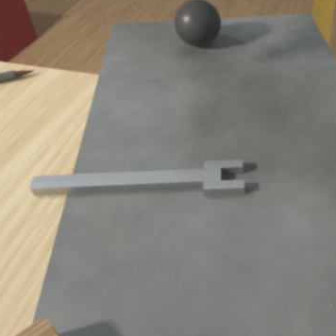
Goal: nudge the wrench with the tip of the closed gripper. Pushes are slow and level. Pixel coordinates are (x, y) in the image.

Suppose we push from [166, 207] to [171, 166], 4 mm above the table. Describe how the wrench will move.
It slides, and turns counterclockwise by about 20° (seen from above).
